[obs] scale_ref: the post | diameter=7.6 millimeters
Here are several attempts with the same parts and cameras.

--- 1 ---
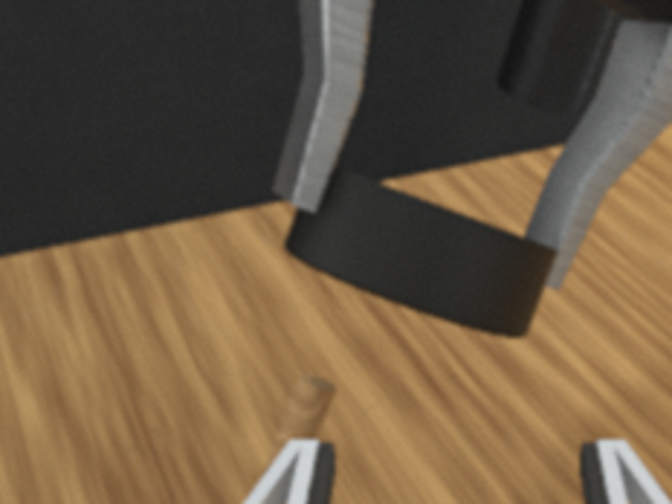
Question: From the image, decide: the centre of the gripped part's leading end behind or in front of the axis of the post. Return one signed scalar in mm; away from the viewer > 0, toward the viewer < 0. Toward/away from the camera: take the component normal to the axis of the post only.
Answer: -8.3

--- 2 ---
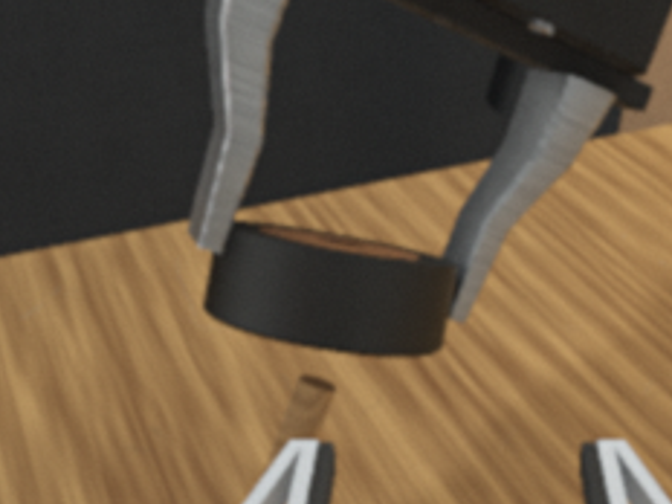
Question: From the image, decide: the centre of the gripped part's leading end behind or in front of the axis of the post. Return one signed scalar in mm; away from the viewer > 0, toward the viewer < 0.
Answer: 3.9

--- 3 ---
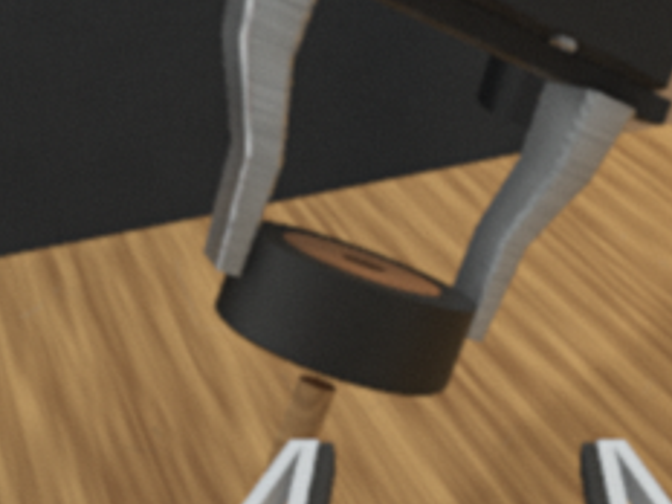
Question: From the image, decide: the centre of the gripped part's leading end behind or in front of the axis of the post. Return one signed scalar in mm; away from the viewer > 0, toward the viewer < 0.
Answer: 0.0

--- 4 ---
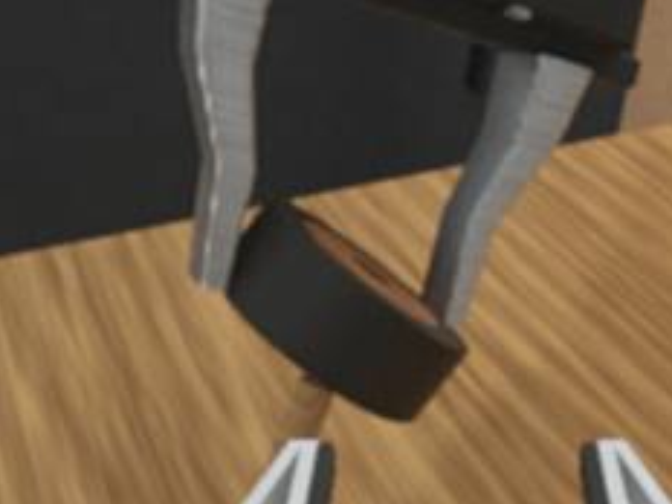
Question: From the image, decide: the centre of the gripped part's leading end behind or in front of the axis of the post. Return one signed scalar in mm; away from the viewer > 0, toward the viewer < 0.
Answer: -3.0
